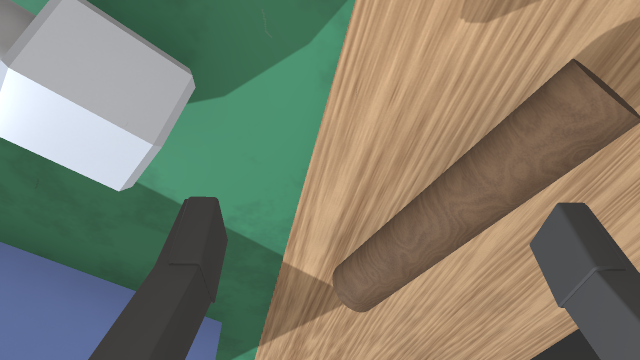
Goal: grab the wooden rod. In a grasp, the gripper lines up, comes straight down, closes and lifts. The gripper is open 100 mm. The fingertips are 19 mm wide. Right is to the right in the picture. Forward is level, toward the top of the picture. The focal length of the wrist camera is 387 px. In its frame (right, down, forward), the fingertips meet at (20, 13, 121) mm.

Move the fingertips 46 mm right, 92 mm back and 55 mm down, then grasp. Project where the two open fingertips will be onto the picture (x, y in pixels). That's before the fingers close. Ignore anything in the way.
(346, 247) and (517, 250)

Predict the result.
It's held firmly, and lifts cleanly.

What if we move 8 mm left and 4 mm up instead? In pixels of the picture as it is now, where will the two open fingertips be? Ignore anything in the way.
(195, 230) and (520, 235)
